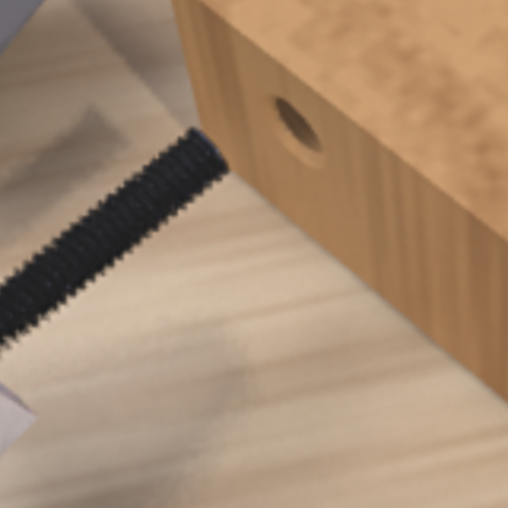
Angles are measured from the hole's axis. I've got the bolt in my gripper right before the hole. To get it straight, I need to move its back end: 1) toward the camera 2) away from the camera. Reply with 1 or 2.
1
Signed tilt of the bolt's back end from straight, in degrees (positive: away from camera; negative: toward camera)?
+5°
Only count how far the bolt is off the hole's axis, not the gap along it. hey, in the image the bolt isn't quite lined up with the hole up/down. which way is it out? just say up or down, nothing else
up
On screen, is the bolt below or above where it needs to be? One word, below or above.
above
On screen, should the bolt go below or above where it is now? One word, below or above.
below
